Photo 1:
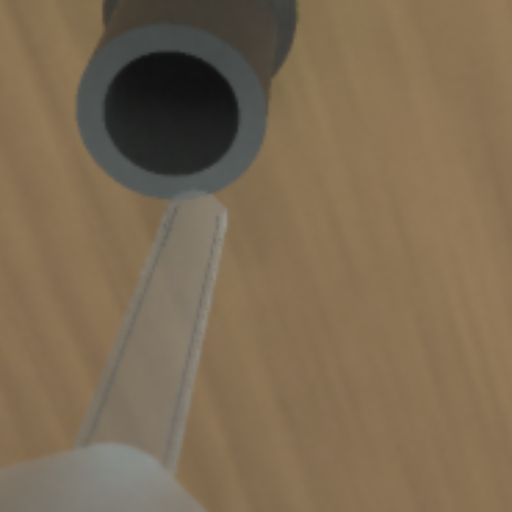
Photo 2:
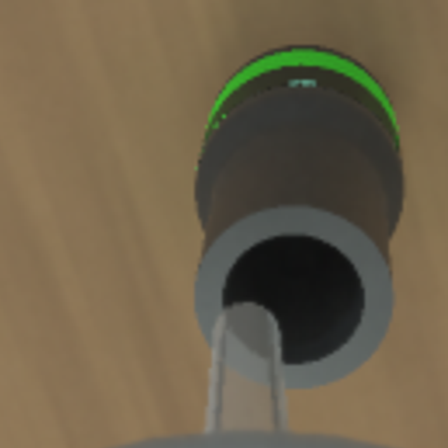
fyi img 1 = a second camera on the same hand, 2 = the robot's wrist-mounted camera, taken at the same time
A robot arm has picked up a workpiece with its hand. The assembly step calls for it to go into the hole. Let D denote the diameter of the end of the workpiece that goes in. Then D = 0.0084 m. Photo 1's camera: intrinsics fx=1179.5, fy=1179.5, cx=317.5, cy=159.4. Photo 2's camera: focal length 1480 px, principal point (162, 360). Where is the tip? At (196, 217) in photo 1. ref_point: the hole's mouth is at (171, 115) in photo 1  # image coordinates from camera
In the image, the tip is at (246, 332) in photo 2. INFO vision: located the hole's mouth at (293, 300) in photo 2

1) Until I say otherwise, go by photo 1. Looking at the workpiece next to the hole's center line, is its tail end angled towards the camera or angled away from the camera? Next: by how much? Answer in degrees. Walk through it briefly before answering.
If it were straight, the workpiece would be seen about 28° from end-on
It's seen about 30° from end-on
Its tail end leans 30 - 28 = 2° away from the camera, so its tip points towards the camera
Answer: away, 2 deg
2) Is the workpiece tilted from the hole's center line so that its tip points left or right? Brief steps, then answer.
Tip at (196, 217)
30 mm back along its center line: (146, 386)
If it were straight, that would be at (164, 380)
The difference has a component of 16.0 px left
At about 11.65 px/mm, that's 16.0 / 11.65 = 1.4 mm
Its tail end leans asin(1.4 / 30) = 3° that way, so its tip points right
Answer: right
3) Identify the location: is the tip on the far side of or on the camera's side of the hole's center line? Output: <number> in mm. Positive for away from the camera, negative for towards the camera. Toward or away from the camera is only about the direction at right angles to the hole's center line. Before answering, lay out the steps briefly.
Photo 1: tip at (196, 217), hole at (171, 115)
Photo 2: tip at (246, 332), hole at (293, 300)
Let g be the gap along the axis, d the offset away from photo 1's camera, and s the offset to the right in photo 1
s ≈ 5.5 mm
In photo 1 it looks 9.9 mm out along the axis: 0.41 g + 0.91 d - 0.04 s = 9.9
In photo 2 it looks 3.6 mm out along the axis: 0.4 g - 0.89 d - 0.22 s = 3.6
Solving: g = 18.4 mm, d = 2.8 mm
Answer: 2.8
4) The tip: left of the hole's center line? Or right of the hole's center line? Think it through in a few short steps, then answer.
Tip at (196, 217), hole at (171, 115)
Gap along the axis ≈ 18.5 mm
Pushed straight in, it lands at (210, 146)
Its miss has a component of 45.5 px right
Scale that way ≈ 8.21 px/mm
Offset = 45.5 / 8.21 = 5.5 mm
Answer: right
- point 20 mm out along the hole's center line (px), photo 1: (150, 188)
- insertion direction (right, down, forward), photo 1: [0.00, -0.42, 0.91]
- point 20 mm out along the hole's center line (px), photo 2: (289, 376)
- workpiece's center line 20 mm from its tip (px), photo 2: (247, 418)
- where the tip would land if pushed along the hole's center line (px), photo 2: (254, 265)
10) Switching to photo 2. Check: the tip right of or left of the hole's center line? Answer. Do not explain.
left
